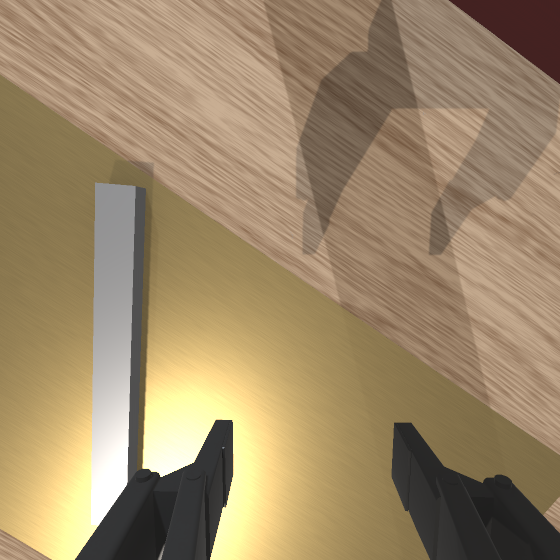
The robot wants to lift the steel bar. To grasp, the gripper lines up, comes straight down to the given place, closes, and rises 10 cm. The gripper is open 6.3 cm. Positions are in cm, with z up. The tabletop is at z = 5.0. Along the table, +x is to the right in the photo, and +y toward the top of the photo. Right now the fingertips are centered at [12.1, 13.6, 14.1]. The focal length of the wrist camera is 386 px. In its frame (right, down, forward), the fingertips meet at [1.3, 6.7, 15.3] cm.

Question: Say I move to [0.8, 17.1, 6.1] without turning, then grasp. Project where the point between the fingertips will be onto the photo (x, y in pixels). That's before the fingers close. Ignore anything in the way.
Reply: [113, 312]

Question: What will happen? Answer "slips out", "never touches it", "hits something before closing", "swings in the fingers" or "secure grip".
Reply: secure grip

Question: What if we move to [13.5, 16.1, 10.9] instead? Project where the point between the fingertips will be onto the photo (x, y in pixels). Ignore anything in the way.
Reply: [340, 359]

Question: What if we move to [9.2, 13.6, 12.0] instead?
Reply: [246, 421]

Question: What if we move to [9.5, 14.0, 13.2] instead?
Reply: [249, 426]

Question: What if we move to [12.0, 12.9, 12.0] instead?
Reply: [307, 434]

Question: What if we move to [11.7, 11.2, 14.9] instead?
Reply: [303, 518]

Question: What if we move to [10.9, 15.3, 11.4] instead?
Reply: [284, 378]

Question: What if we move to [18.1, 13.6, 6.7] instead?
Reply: [408, 376]

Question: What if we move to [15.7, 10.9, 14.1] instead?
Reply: [401, 510]
